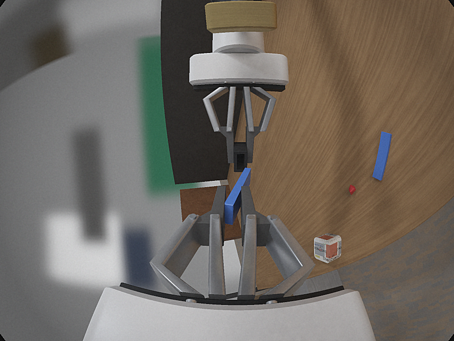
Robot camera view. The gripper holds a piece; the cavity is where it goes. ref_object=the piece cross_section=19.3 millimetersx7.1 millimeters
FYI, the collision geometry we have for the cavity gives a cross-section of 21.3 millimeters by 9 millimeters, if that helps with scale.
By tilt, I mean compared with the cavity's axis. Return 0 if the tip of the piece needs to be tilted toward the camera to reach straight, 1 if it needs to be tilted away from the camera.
0
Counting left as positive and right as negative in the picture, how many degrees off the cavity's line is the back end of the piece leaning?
13°
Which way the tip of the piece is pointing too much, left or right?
It points too much to the right.
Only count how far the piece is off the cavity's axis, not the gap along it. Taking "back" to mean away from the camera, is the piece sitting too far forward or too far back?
too far back
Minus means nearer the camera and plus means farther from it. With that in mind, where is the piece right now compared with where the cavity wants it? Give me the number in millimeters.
+12 mm
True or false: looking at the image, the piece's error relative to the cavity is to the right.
True
